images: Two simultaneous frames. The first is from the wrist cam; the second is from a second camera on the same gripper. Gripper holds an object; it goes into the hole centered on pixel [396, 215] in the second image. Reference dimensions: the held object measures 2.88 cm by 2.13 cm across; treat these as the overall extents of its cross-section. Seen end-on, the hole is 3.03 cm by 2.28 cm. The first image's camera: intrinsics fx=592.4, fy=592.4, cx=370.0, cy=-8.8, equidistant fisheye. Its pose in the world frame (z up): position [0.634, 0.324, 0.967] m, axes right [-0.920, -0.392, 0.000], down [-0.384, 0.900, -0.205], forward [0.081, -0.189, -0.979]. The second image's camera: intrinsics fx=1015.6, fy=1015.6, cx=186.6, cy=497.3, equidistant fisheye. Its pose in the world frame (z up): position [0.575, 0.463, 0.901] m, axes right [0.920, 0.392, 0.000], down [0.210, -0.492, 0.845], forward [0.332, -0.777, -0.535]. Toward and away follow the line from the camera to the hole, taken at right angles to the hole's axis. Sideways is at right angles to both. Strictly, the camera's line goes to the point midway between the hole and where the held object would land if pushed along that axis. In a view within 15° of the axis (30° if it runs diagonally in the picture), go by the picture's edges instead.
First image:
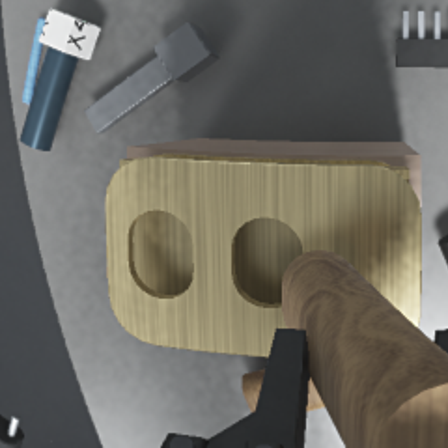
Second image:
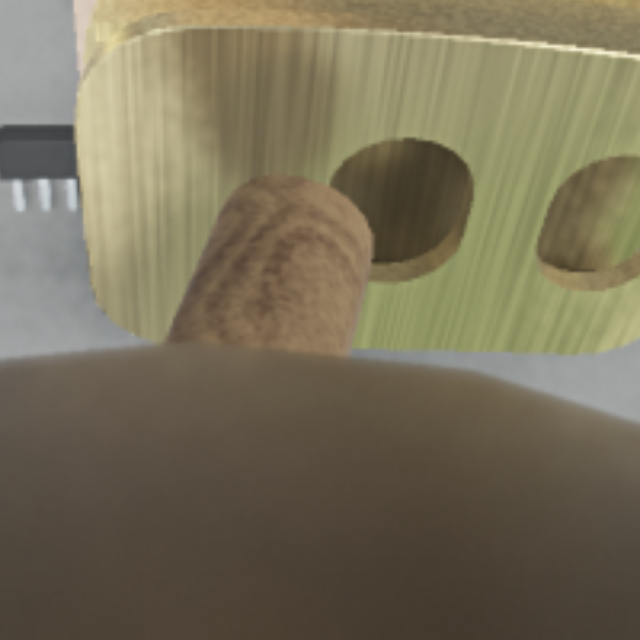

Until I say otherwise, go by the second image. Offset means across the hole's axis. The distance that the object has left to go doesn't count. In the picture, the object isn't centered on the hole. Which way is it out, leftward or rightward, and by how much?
Leftward, 15.9 mm

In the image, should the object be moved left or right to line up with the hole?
Right

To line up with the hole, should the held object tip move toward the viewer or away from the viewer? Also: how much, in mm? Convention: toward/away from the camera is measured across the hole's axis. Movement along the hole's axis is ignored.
away, 9.3 mm

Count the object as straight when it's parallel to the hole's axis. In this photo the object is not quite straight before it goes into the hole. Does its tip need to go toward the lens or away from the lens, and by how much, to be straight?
Toward the lens, 5°

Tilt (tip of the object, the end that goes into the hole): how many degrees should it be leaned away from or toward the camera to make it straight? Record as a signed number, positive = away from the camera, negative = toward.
-5°
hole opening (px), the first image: (266, 263)
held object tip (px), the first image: (319, 297)
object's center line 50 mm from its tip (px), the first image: (369, 367)
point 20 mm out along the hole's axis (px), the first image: (254, 280)
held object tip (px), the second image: (293, 257)
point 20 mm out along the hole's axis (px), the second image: (416, 310)
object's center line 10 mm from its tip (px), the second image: (276, 307)
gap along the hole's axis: 15.7 mm
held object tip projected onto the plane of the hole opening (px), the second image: (285, 184)
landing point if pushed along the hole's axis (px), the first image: (323, 282)
